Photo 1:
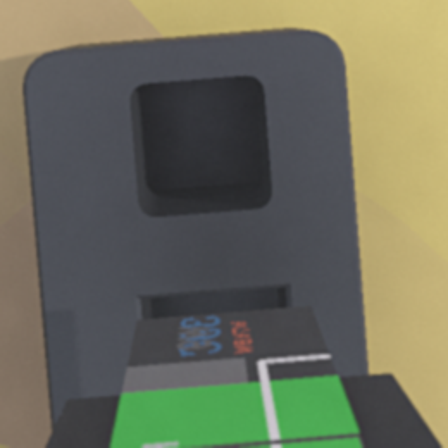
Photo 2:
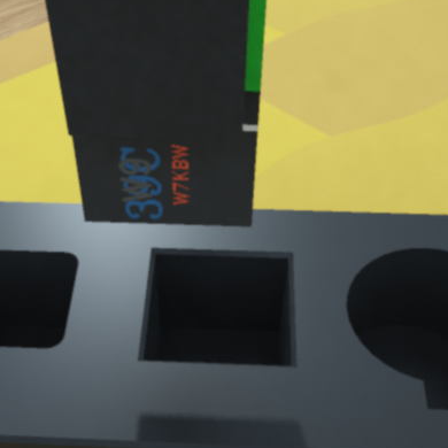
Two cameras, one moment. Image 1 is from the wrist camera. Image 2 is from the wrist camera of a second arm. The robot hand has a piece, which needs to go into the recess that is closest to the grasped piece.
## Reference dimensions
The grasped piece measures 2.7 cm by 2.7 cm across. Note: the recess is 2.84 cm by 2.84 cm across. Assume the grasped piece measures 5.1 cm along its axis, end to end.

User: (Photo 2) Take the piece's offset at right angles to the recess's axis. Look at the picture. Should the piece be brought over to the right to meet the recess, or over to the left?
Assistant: right
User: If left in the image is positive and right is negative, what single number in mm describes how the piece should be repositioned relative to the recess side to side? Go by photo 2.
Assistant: -8.5 mm
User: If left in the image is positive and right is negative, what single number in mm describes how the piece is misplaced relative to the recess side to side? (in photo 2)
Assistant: +8.5 mm
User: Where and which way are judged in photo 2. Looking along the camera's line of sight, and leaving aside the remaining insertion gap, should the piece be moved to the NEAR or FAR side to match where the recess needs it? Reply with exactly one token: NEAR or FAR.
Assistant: NEAR
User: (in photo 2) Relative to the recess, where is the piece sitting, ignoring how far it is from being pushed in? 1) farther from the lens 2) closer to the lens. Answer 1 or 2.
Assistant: 1
